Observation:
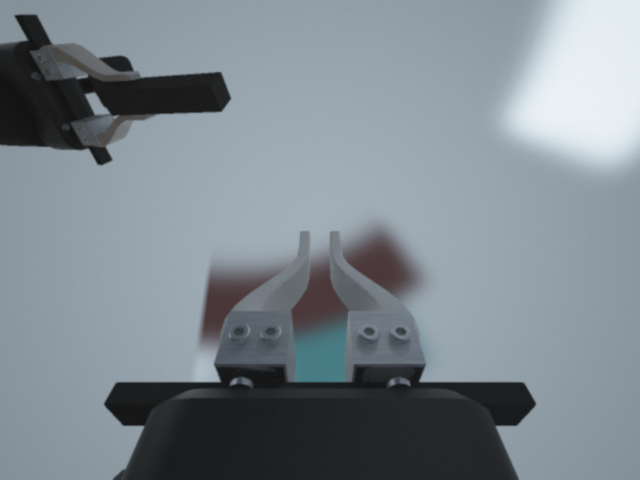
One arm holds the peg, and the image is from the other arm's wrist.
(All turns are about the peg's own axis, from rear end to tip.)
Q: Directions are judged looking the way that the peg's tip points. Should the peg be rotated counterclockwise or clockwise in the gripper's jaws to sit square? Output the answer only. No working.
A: counterclockwise
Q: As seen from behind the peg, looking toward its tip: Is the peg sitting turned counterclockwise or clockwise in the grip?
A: clockwise
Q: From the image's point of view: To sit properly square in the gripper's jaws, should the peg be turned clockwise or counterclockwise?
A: clockwise
